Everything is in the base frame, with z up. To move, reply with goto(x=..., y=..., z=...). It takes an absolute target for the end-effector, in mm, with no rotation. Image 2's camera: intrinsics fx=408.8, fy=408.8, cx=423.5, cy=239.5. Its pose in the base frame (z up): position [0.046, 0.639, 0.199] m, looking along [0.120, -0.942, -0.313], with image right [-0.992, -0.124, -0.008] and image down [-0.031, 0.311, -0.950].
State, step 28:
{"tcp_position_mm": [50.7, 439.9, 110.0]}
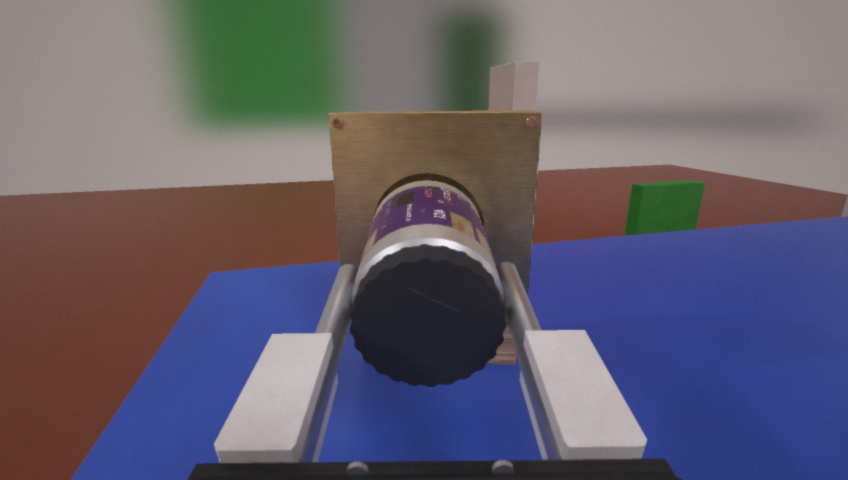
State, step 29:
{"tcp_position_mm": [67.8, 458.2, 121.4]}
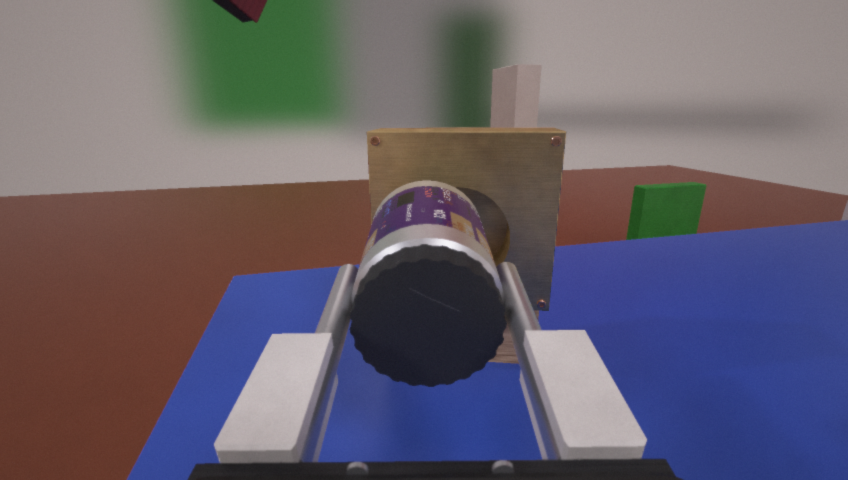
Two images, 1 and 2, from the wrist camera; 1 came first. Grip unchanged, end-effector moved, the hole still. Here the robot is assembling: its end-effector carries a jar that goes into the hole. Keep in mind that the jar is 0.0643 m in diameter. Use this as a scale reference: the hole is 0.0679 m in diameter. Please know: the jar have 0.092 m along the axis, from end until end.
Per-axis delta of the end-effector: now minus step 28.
[17.1, 18.3, 11.4]

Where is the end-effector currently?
[67.8, 458.2, 121.4]
